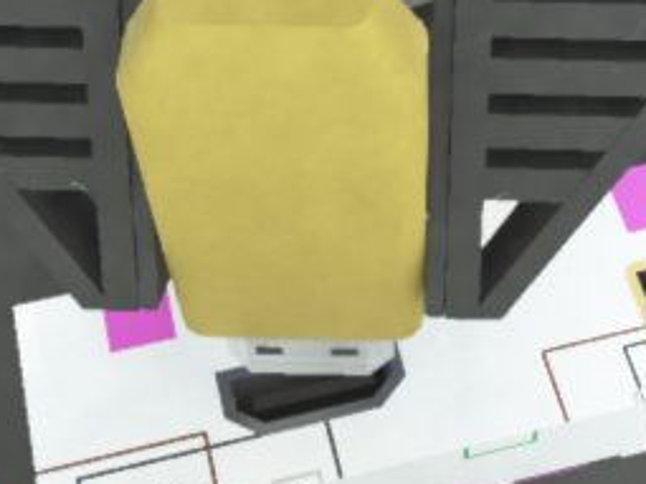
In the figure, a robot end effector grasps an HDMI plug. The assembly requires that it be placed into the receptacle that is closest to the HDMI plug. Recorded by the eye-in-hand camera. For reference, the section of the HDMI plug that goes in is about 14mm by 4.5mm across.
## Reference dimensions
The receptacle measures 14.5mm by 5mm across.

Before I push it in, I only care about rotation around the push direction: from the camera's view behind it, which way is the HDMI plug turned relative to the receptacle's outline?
Clockwise
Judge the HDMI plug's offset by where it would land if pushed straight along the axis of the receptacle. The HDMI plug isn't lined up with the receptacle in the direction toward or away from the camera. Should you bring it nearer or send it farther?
Farther
